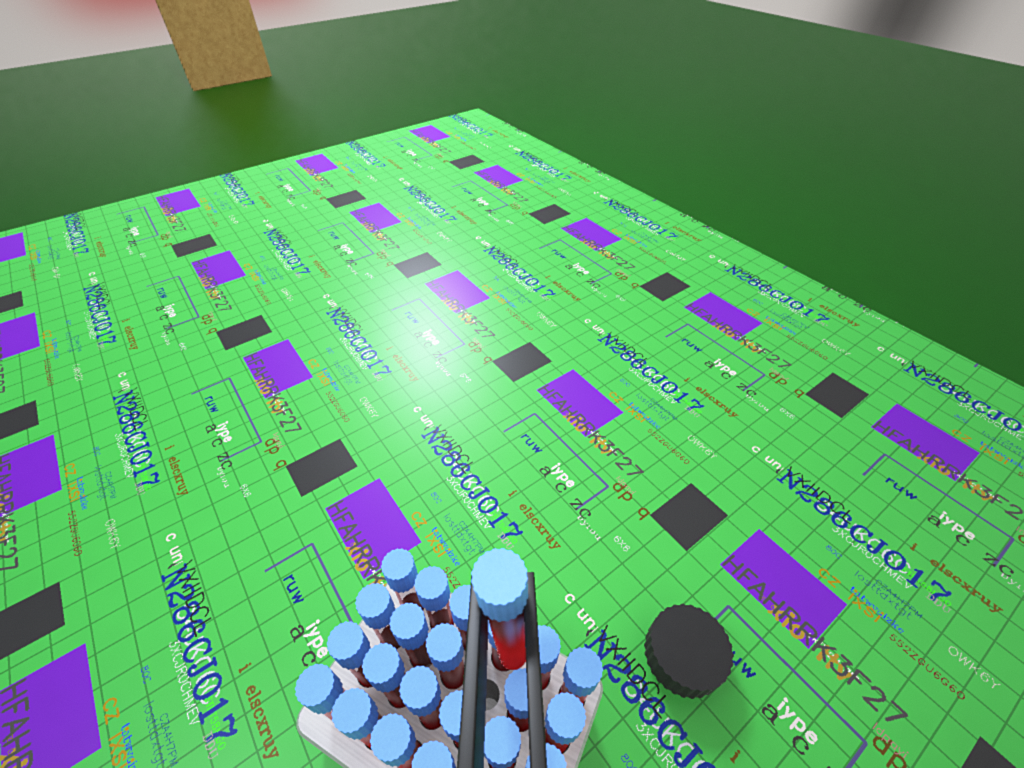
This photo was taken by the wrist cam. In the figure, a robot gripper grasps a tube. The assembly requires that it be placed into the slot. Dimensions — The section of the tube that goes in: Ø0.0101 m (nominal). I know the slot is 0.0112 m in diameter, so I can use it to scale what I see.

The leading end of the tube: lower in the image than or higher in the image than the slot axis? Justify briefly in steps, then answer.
Tip at [513, 654], slot at [486, 694]
Gap along the axis ≈ 45.2 mm
Pushed straight in, it lands at [512, 685]
Its miss has a component of 8.9 px up in the image
Scale that way ≈ 2.77 px/mm
Offset = 8.9 / 2.77 = 3.2 mm
=> Higher
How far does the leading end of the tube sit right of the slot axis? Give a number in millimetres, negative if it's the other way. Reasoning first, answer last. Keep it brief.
Tip at [513, 654], slot at [486, 694]
Gap along the axis ≈ 45.2 mm
Pushed straight in, it lands at [512, 685]
Its miss has a component of 25.9 px right
Scale that way ≈ 2.42 px/mm
Offset = 25.9 / 2.42 = 10.7 mm
=> 10.7
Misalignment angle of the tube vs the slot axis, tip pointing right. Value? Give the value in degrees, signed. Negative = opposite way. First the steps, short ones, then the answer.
Tip at [513, 654]
50 mm back along its center line: [506, 613]
If it were straight, that would be at [514, 602]
The difference has a component of 9.0 px left
At about 3.65 px/mm, that's 9.0 / 3.65 = 2.5 mm
Its upper end leans asin(2.5 / 50) = 3° that way, so its tip points right
=> 3
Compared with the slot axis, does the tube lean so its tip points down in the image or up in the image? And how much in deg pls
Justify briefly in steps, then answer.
Tip at [513, 654]
50 mm back along its center line: [506, 613]
If it were straight, that would be at [514, 602]
The difference has a component of 11.4 px down in the image
At about 3.78 px/mm, that's 11.4 / 3.78 = 3.0 mm
Its upper end leans asin(3.0 / 50) = 3° that way, so its tip points up in the image
=> Up, 3 degrees
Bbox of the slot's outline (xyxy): [472, 679, 499, 710]
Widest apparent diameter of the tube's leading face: 29 px
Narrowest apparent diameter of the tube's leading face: 26 px
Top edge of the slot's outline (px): [486, 679]
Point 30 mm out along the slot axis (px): [483, 675]
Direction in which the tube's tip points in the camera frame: [0.05, 0.63, 0.77]
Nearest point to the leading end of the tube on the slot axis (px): [482, 664]
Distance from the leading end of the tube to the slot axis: 11.2 mm
